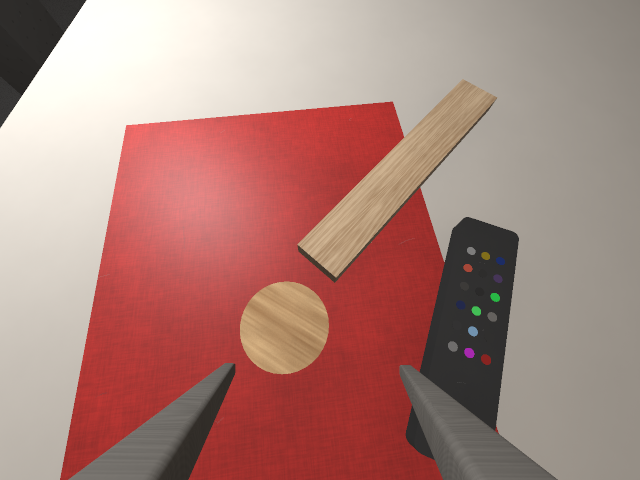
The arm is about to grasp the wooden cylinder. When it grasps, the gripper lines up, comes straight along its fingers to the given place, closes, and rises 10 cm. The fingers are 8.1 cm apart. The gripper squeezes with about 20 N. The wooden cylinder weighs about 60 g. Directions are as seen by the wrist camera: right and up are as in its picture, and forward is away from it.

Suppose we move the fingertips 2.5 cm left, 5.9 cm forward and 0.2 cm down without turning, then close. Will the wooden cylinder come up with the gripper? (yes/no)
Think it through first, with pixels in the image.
Open fingertips: (225, 331) and (339, 332)
Their height above the table: 2.9 cm
Way in: clear.
The fingers overlap it by 0.6 cm from their tips.
Width at the pads: 6.1 cm
Once gripped, the pads press on it about 5° from head-on.
Weight: about 60 g
Center of mass: (286, 327)
The pads can hold that.
Answer: yes
